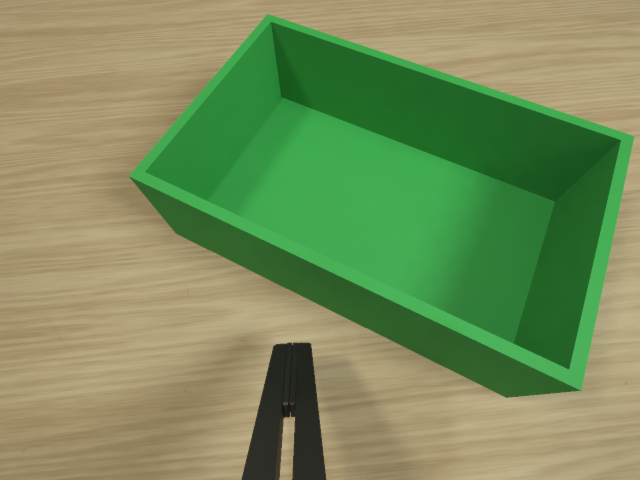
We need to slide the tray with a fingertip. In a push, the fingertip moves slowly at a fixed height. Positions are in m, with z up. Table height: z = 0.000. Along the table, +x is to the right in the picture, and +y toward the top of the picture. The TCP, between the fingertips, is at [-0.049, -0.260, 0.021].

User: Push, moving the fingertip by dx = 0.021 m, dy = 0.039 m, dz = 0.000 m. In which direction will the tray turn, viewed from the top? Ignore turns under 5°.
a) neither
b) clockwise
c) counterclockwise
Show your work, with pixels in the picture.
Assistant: The push goes from [293, 348] to [348, 245].
In the picture, it goes mostly up.
The center of mass is at [375, 198]. Projected to the push's height, it's at [377, 193].
The push's line passes through the center of mass.
Pushing up, through the center of mass, slides it with almost no turn.
Answer: a
